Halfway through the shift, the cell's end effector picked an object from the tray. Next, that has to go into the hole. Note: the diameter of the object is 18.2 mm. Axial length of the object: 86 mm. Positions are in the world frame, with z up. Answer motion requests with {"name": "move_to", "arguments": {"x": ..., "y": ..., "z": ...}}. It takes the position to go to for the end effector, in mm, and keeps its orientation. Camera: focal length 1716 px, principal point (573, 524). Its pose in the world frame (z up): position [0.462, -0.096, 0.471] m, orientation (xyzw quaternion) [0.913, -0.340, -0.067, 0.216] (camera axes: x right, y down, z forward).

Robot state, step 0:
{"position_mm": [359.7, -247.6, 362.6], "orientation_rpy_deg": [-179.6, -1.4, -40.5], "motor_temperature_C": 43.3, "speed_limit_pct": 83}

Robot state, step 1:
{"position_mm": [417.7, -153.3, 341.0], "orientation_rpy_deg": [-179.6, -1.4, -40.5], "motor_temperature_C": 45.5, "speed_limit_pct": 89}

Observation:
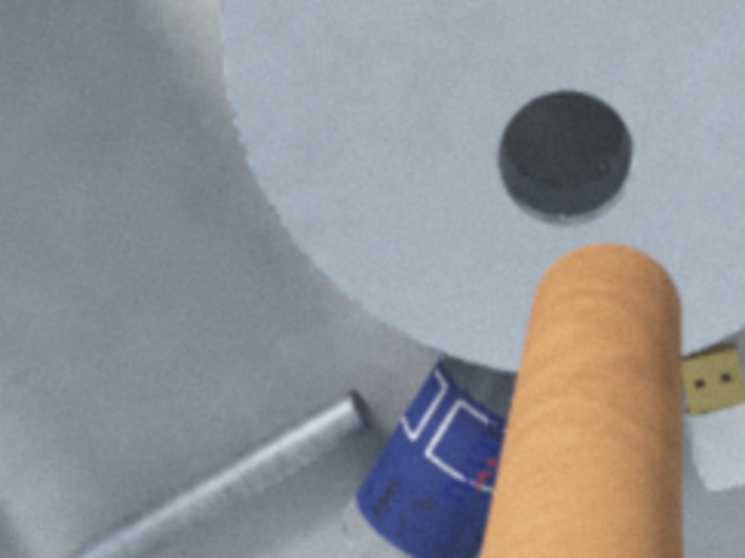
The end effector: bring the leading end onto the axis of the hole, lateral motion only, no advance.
{"name": "move_to", "arguments": {"x": 413.4, "y": -153.4, "z": 341.0}}
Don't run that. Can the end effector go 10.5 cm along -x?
{"name": "move_to", "arguments": {"x": 312.7, "y": -153.3, "z": 341.0}}
